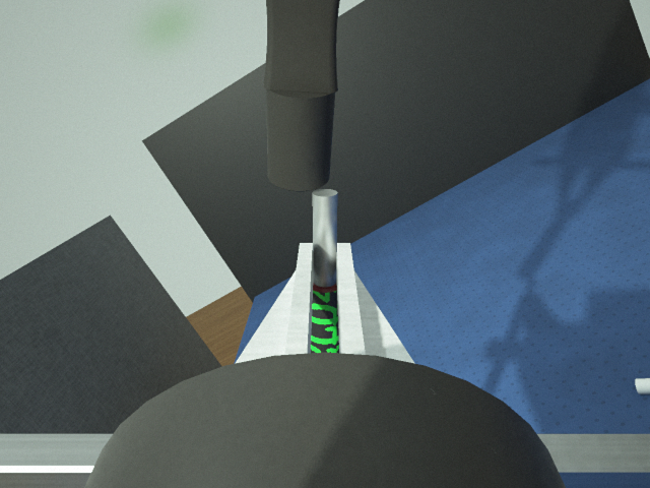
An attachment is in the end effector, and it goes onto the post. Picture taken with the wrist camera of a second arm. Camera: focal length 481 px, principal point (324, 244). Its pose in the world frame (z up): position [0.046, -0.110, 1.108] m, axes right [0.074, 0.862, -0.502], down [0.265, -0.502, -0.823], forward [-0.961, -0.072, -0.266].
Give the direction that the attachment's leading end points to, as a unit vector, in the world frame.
[-0.37, -0.49, -0.79]

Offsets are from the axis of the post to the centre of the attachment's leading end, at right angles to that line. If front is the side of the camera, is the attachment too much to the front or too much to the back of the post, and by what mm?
Too much to the back, 6.2 mm.

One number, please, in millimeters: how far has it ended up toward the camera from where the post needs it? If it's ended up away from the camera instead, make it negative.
-6.2 mm
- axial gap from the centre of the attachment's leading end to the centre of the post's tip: 2.4 mm
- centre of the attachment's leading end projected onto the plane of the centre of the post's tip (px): (299, 185)
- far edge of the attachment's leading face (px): (299, 161)

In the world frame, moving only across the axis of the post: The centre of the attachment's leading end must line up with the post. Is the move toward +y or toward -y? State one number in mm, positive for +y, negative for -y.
4.9
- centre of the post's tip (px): (324, 192)

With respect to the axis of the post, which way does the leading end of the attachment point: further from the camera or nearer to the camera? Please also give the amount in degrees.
further, 13°
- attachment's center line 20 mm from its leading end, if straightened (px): (296, 93)
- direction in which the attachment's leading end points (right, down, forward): [-0.05, 0.79, 0.60]
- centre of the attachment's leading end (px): (298, 176)
